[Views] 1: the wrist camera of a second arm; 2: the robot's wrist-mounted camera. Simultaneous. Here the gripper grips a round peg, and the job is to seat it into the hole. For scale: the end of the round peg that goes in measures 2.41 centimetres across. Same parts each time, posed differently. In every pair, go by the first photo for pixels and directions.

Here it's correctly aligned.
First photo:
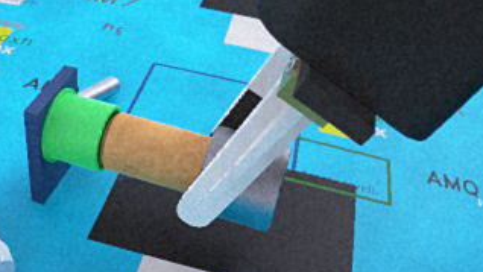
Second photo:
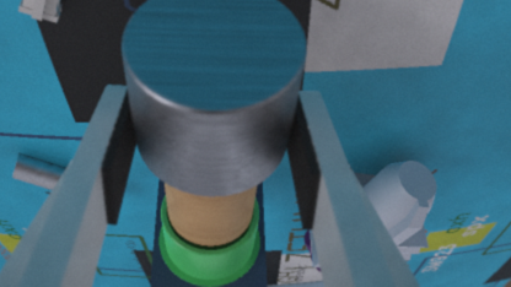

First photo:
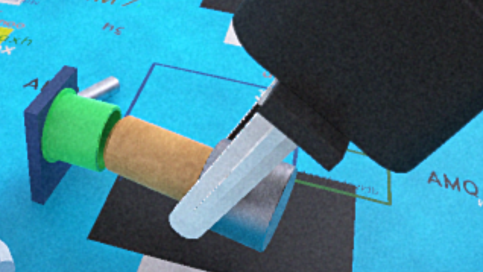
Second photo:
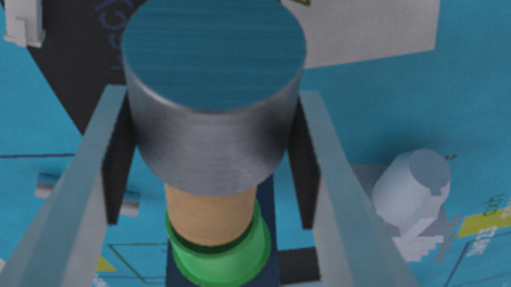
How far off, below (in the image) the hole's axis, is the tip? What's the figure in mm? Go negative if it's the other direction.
0.1
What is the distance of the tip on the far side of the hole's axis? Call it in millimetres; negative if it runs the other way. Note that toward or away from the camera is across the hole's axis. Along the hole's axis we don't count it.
0.1
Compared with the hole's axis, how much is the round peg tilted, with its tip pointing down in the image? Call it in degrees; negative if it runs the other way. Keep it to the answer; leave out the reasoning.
-6
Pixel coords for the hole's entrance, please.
(109, 139)

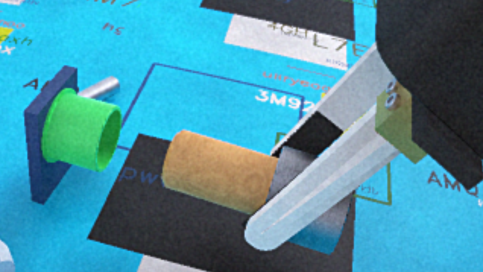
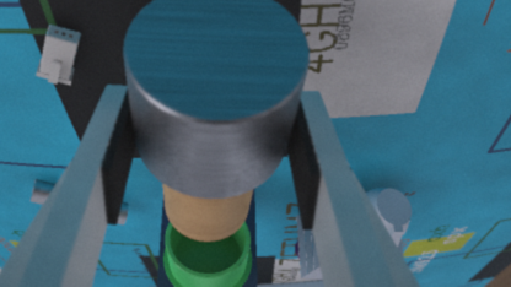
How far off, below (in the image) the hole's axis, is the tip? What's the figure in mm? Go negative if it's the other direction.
0.0
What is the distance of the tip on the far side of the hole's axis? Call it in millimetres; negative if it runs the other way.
0.5
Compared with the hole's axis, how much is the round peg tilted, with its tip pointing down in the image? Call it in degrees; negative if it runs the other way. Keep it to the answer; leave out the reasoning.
-1
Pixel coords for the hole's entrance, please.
(109, 139)

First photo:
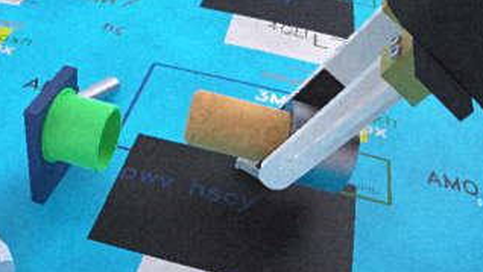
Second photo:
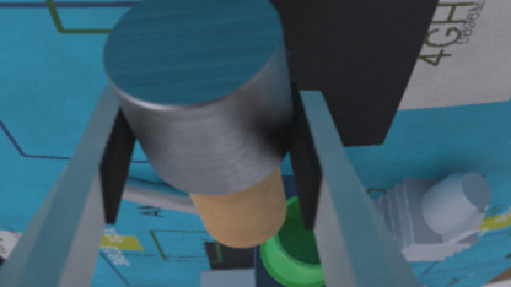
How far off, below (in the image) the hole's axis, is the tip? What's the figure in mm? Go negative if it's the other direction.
-18.4
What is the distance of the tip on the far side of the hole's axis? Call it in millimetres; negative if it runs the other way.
17.1
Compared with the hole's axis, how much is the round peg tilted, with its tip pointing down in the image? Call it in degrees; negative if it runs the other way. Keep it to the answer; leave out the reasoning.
2
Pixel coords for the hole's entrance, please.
(109, 139)
